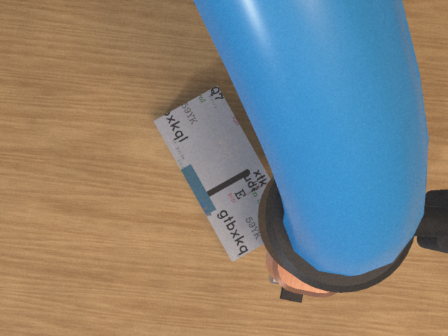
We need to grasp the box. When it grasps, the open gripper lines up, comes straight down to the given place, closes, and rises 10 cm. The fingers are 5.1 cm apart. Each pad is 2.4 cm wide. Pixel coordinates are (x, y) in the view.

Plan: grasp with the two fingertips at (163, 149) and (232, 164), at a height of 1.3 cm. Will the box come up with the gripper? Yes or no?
No
